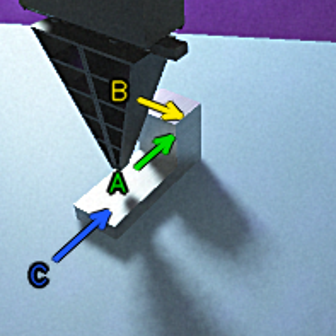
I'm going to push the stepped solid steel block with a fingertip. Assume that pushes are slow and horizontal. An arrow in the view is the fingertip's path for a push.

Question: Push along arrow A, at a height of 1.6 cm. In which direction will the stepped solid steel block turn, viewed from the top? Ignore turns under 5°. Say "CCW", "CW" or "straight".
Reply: straight
